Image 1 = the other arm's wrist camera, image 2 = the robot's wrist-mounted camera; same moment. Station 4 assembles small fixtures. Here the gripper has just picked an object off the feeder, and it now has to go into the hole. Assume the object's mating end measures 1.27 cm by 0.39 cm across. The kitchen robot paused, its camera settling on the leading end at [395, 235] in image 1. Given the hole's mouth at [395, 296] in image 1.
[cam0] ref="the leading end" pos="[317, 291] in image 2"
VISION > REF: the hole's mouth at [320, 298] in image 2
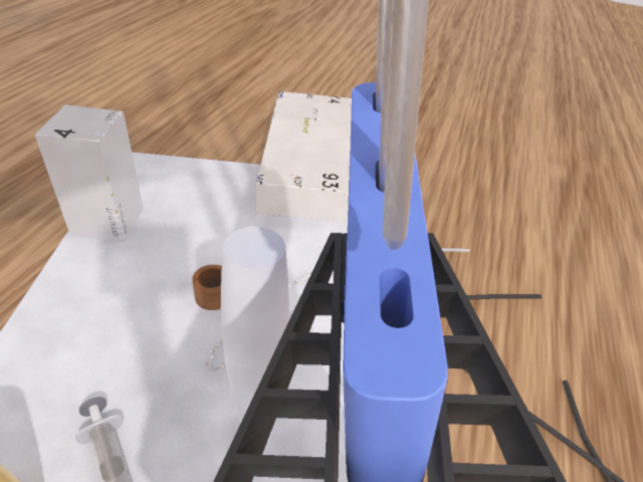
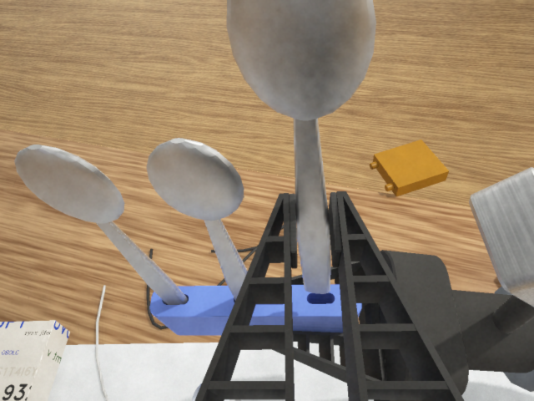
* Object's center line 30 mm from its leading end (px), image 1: [407, 56]
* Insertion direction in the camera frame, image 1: [0.05, 0.74, 0.67]
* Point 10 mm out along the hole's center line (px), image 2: [321, 292]
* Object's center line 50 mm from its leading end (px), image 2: [314, 249]
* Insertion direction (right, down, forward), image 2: [0.09, 0.52, 0.85]
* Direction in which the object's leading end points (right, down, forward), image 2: [0.13, 0.52, 0.84]
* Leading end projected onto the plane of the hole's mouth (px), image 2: [317, 299]
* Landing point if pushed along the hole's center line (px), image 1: [391, 288]
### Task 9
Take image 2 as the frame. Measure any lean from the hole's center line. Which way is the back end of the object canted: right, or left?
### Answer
It's canted left.
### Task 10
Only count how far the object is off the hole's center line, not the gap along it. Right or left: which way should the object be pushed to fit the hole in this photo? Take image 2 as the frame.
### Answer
It should be pushed to the right.
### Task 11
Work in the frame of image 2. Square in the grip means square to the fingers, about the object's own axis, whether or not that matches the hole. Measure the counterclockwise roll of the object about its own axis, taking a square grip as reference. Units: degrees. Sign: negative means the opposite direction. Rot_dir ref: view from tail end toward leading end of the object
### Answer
-7.2
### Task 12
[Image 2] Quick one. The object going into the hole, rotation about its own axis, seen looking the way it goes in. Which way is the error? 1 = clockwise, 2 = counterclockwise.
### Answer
1
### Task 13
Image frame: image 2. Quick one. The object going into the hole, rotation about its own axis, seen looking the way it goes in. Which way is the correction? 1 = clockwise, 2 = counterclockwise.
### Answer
2
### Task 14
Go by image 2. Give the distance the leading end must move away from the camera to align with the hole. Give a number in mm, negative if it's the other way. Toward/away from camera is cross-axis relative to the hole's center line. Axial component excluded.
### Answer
1
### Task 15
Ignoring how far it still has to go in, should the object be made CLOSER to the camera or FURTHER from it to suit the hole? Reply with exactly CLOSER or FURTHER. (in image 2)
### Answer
FURTHER
